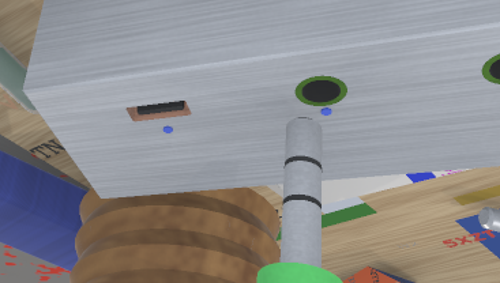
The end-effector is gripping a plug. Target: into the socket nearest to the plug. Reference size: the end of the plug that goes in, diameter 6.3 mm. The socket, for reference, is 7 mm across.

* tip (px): [304, 124]
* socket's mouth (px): [321, 91]
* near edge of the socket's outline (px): [319, 79]
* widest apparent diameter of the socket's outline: 39 px
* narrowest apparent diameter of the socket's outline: 23 px
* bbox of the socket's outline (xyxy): [301, 79, 340, 102]
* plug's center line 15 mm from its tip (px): [302, 196]
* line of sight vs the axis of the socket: 54 degrees
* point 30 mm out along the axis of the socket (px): [342, 249]
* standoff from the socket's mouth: 4 mm
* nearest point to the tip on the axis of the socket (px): [323, 108]
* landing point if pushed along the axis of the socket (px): [302, 106]
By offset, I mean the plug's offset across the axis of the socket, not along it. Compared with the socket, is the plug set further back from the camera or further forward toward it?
Further back
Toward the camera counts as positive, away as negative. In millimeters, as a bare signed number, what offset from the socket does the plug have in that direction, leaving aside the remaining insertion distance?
-5
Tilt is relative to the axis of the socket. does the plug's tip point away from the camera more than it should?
yes
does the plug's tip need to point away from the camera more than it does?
no
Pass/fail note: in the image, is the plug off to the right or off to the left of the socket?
Off to the left
